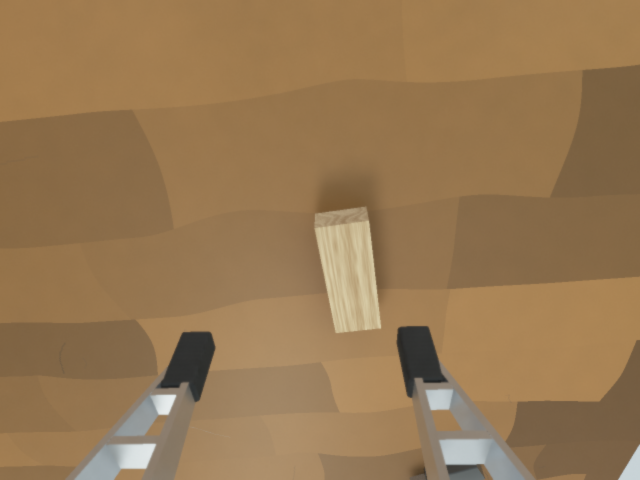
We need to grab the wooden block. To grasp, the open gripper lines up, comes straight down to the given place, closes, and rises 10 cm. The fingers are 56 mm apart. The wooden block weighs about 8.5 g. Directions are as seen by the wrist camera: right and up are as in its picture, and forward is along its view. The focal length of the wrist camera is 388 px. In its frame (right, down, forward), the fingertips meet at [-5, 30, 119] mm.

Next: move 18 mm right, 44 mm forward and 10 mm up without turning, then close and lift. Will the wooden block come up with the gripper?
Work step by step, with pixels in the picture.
Open fingertips: [284, 288] and [418, 284]
Their height above the table: 14 mm
Way in: clear.
Between the pads: nothing. They close 3 mm short of it.
Answer: No

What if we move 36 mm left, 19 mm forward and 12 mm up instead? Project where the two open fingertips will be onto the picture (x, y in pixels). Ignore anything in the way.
[127, 291] and [283, 287]

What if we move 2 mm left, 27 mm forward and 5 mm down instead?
[227, 334] and [376, 330]

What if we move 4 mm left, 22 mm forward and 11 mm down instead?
[219, 354] and [373, 350]
